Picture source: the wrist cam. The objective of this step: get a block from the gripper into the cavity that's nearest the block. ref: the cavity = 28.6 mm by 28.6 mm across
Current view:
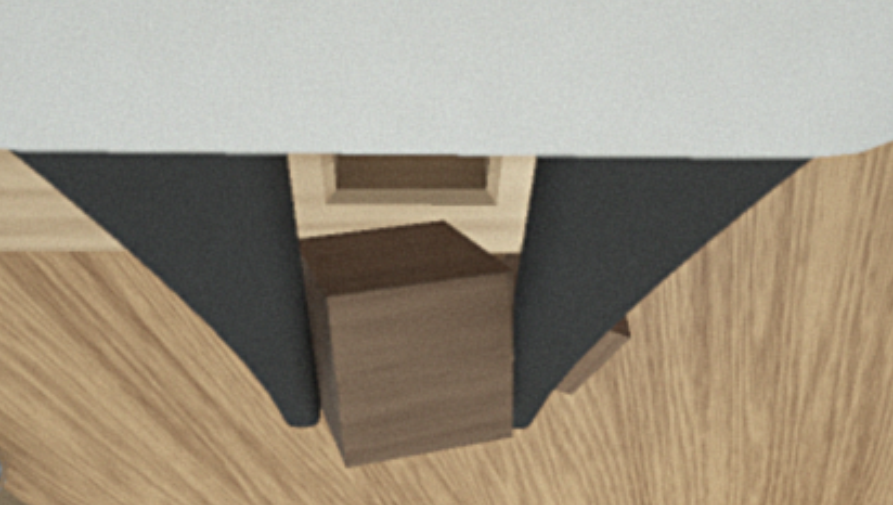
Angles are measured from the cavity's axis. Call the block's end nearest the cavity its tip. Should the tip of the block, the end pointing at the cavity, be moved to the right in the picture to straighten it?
Yes
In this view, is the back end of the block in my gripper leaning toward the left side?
No
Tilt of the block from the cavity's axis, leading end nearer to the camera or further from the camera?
Further
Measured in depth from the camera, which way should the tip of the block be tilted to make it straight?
Toward the camera
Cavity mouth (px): [411, 128]
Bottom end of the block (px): [375, 304]
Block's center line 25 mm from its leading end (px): [424, 368]
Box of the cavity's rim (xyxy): [321, 47, 502, 196]
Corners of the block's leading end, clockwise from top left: [291, 238], [443, 219], [448, 361], [310, 384]
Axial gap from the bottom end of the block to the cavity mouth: 42 mm
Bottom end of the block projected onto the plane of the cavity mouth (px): [381, 128]
